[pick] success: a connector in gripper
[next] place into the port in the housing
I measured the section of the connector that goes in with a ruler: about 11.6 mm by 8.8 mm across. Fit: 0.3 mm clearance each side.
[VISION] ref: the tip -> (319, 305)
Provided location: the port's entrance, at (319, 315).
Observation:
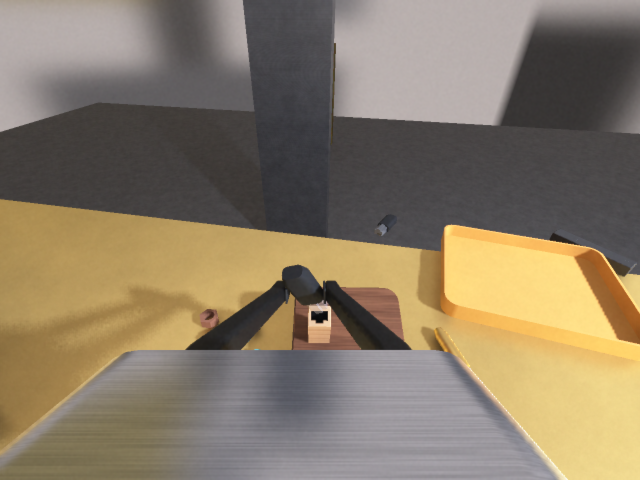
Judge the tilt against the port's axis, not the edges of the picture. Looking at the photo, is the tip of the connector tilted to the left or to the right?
To the right.
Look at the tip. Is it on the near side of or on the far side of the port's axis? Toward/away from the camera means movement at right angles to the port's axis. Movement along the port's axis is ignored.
far side
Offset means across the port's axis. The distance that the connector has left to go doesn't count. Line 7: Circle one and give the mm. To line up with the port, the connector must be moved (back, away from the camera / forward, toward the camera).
Forward, toward the camera, 2.9 mm
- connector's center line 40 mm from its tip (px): (297, 278)
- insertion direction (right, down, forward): [0.00, 0.58, 0.82]
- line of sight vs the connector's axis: 30°
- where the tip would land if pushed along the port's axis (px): (319, 311)
